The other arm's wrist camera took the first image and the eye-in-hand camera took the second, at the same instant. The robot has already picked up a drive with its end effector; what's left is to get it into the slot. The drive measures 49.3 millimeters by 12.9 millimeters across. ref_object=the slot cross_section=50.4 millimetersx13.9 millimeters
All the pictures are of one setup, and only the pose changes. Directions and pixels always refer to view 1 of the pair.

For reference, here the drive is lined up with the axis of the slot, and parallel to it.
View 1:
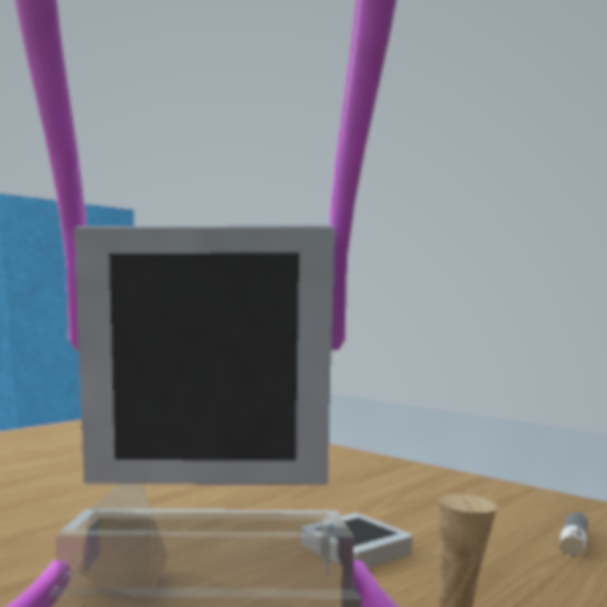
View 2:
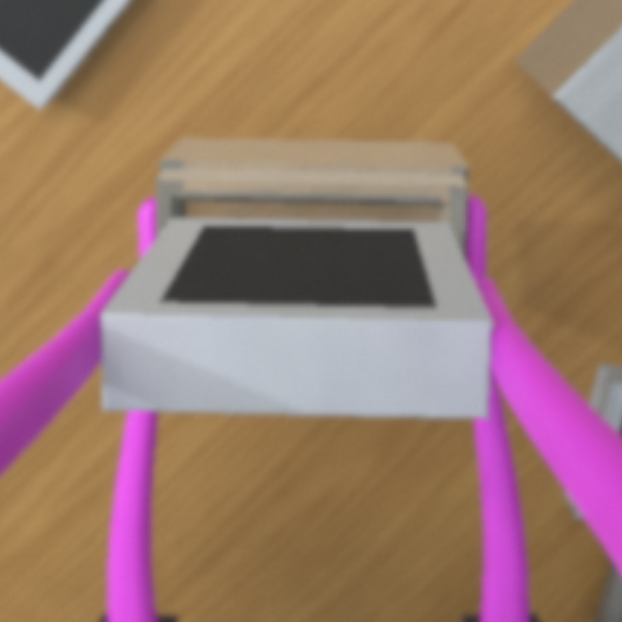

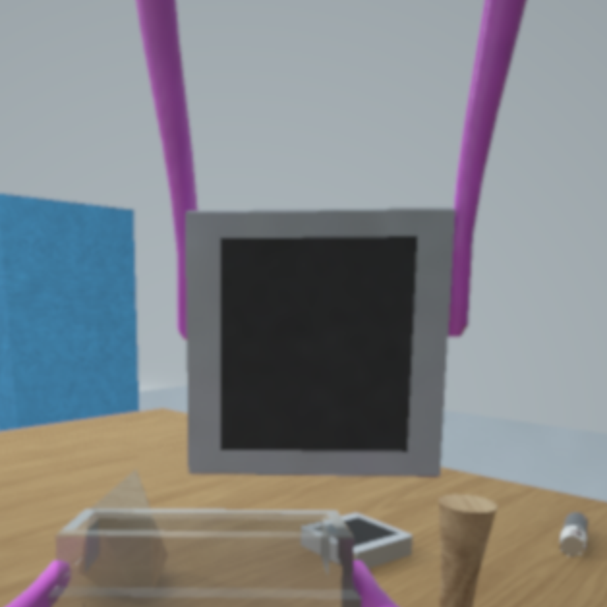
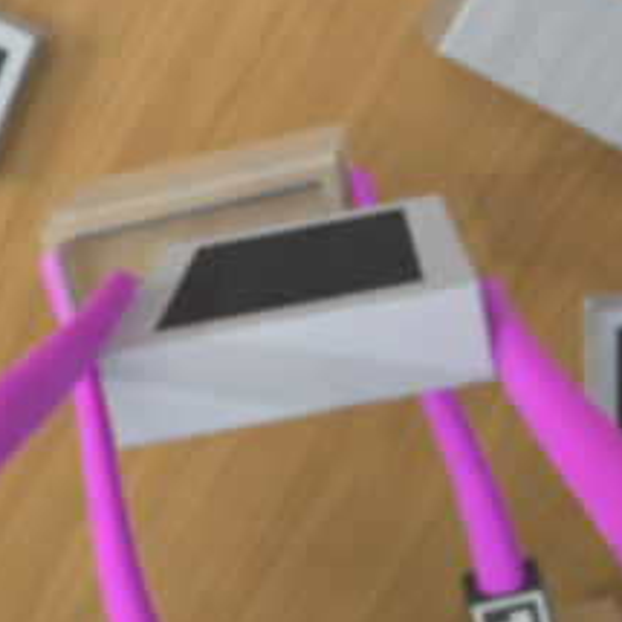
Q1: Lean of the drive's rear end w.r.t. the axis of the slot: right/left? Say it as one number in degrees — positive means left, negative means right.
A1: -0.1
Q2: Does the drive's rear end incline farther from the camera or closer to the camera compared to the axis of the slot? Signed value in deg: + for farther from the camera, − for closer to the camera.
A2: -0.4
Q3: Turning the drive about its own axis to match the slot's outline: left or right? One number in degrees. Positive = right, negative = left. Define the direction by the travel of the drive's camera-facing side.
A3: 1.9
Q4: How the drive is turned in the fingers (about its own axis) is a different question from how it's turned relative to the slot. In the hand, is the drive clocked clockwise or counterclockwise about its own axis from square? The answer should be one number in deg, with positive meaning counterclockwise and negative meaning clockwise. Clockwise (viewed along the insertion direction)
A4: 12.4
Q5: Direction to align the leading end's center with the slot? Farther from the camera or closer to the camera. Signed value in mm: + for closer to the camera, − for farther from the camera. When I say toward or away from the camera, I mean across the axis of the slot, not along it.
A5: -1.6
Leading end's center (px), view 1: (310, 470)
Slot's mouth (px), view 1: (207, 521)

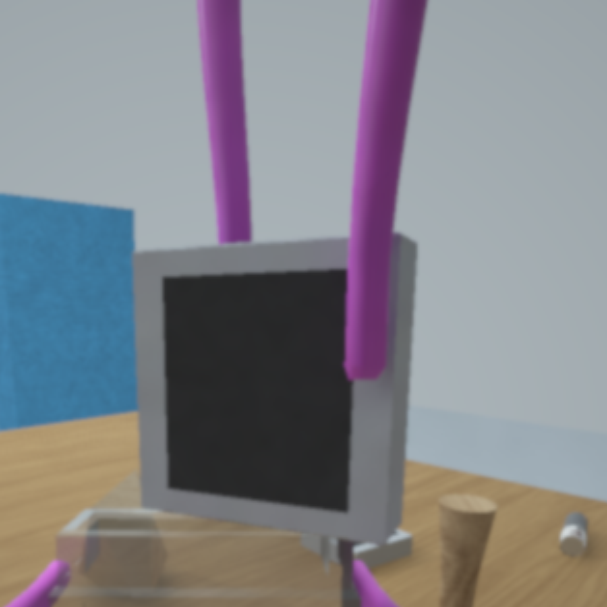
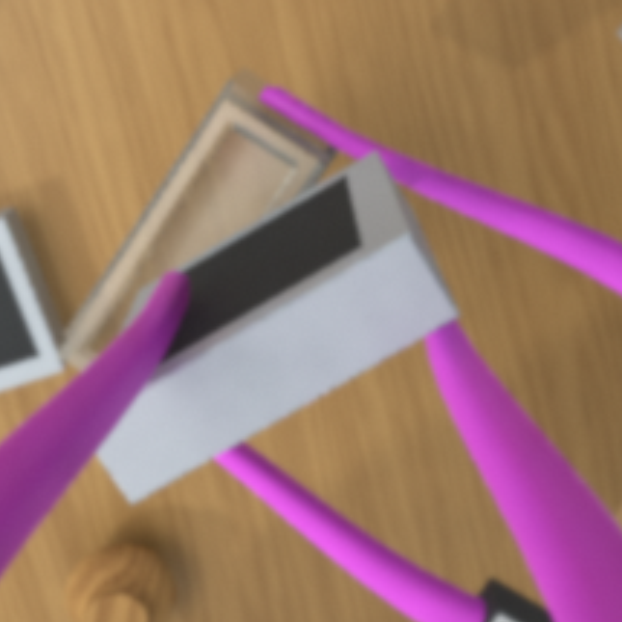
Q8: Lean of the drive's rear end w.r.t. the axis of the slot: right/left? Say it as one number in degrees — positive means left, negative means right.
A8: 0.2
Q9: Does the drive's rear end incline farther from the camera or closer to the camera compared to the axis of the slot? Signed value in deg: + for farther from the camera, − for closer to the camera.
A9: -3.5
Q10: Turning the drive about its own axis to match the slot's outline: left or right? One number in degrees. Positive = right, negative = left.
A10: 25.6
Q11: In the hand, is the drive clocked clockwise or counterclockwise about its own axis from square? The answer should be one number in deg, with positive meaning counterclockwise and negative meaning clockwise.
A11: 31.9
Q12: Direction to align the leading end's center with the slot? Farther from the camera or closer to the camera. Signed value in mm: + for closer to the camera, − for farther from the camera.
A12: -11.9
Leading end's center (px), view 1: (265, 516)
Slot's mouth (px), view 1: (207, 521)

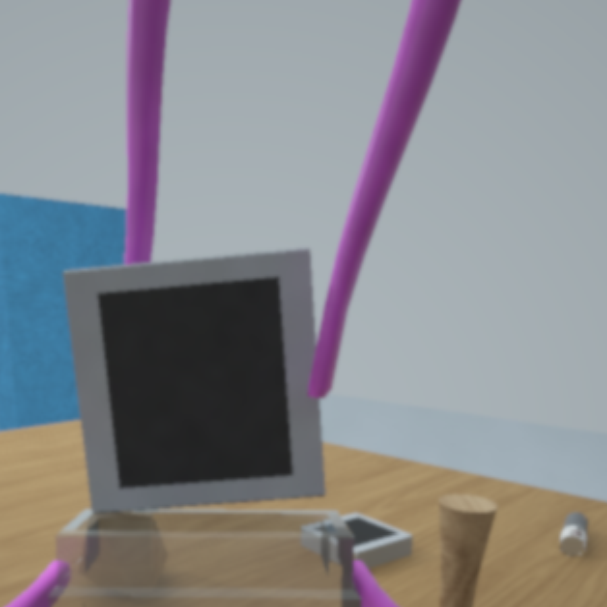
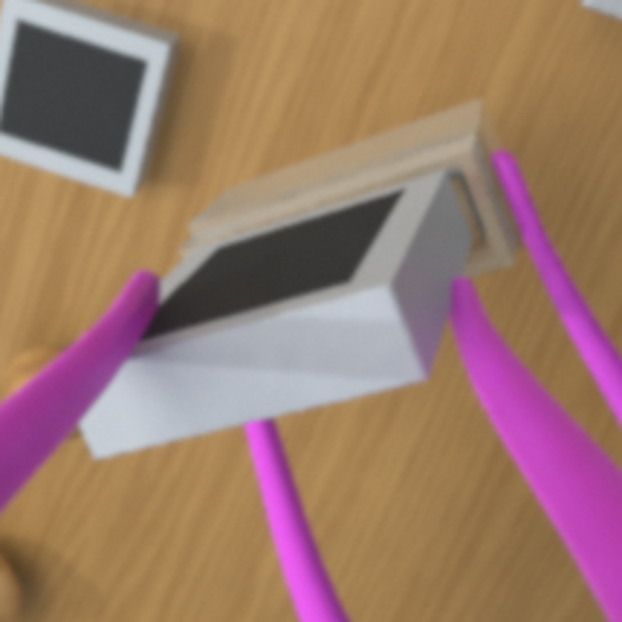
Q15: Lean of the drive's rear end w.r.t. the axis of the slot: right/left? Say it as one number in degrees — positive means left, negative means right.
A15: 4.8
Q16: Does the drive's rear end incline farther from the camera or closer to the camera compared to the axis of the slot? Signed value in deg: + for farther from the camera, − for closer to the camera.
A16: 0.2
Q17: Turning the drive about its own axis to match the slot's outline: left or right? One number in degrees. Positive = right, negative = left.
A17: 0.3
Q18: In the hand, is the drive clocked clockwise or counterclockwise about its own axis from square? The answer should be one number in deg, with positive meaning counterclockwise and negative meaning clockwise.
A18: 23.2
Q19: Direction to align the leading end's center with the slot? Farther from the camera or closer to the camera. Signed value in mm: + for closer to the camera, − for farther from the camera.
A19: 4.4
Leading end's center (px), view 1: (209, 499)
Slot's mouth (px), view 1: (207, 521)
